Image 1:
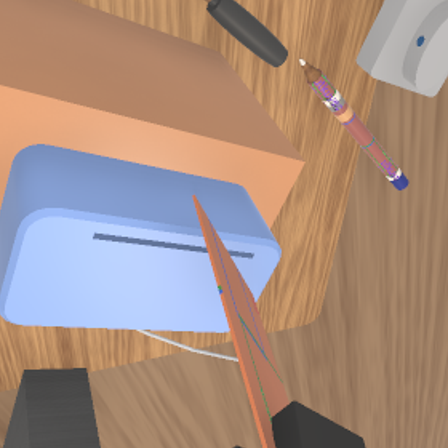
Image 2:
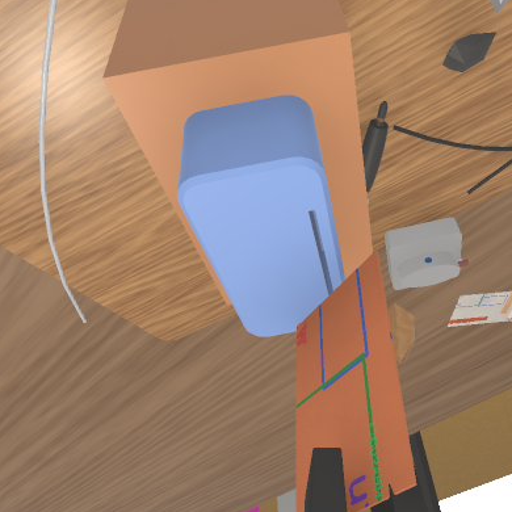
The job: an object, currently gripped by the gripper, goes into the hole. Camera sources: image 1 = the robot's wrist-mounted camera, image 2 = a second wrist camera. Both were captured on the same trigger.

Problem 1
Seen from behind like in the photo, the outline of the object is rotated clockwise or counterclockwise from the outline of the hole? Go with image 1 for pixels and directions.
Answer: clockwise
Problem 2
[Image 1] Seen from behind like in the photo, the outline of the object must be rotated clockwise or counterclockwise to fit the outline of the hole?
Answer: counterclockwise
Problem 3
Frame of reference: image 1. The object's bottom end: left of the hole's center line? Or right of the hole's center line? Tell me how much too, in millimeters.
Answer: right, 13 mm
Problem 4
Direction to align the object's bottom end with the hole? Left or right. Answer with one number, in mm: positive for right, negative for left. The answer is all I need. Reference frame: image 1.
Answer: -13
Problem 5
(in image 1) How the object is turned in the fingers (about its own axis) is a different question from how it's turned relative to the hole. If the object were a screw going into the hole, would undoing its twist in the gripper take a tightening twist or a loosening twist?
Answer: It would take a loosening twist of 28 degrees.
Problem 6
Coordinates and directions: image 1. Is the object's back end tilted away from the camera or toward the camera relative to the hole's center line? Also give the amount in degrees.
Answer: away, 1°
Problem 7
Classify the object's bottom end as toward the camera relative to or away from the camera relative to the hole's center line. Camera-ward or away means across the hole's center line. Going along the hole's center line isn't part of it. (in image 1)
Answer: away
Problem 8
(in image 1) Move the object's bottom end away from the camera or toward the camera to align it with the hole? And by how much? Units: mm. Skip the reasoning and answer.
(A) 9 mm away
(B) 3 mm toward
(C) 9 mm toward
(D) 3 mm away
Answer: C
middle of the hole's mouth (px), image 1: x=180, y=246
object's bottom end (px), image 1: x=225, y=250
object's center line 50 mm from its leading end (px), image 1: x=264, y=372
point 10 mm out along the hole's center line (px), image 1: x=188, y=266
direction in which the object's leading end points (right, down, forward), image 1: [-0.29, -0.66, 0.69]
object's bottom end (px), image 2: x=333, y=291
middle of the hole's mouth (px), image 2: x=324, y=265
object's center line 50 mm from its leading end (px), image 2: x=341, y=402
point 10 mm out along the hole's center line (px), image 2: x=328, y=286
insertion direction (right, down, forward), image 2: [-0.17, -0.78, 0.60]
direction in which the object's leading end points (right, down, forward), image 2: [-0.08, -0.75, 0.65]
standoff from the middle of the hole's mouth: 0 mm
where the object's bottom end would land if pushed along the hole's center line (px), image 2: x=333, y=291
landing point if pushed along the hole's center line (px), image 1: x=225, y=249
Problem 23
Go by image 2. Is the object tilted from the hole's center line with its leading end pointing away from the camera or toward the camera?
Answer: away
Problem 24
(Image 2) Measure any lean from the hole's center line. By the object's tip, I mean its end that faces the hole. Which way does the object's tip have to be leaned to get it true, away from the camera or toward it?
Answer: Toward
